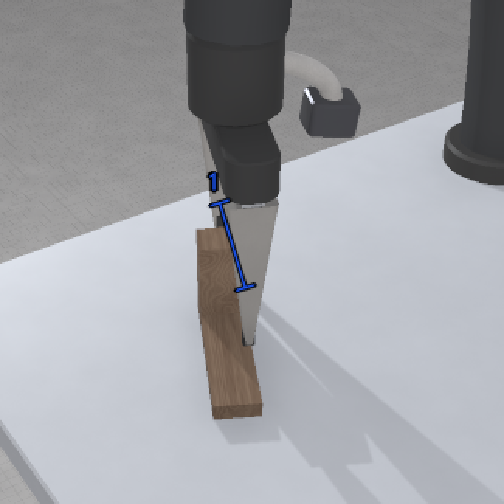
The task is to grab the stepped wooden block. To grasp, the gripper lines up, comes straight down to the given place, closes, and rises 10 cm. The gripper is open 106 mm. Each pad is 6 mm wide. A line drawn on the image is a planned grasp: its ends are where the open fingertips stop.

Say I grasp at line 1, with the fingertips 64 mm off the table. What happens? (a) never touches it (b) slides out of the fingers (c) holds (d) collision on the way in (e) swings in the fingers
c
